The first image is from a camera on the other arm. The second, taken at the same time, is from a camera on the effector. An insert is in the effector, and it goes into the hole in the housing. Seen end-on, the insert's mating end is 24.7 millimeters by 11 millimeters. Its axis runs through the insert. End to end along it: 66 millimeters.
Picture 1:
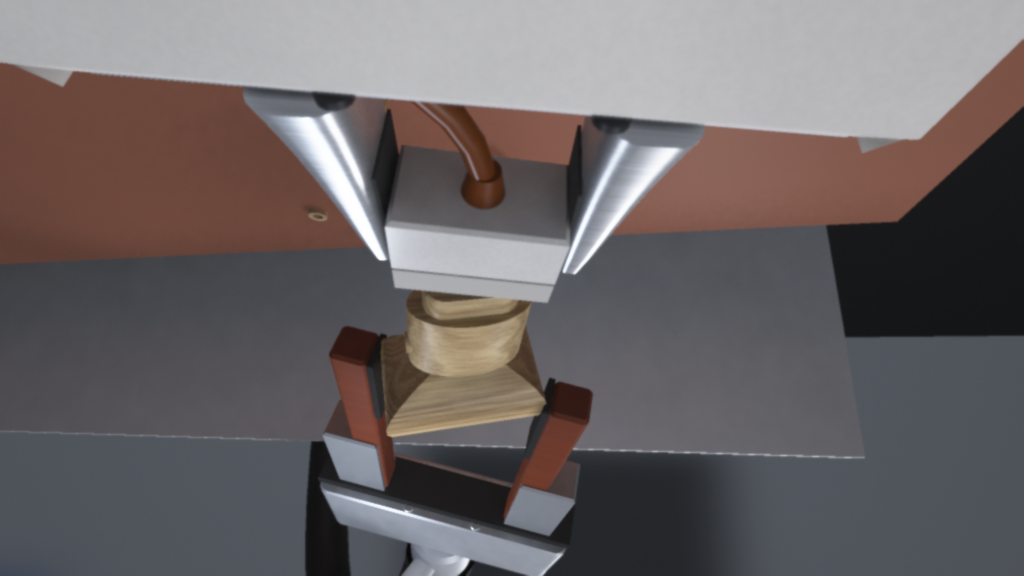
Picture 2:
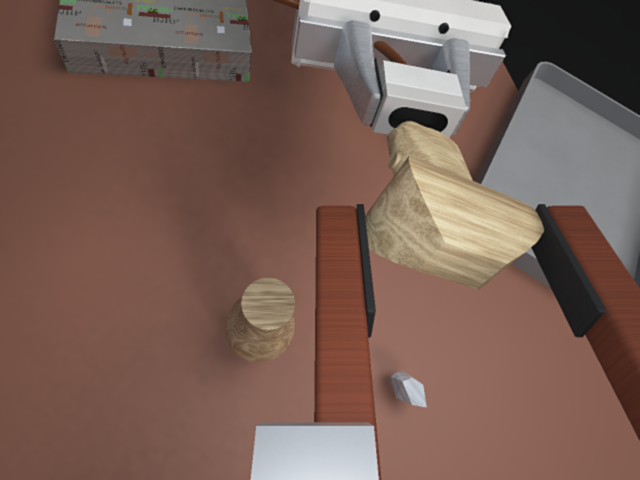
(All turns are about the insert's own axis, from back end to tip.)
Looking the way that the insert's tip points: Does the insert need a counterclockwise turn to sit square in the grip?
yes

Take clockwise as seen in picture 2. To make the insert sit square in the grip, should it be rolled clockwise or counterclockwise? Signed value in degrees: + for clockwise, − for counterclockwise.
-25

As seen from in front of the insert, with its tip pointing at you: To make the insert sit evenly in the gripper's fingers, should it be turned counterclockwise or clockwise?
clockwise
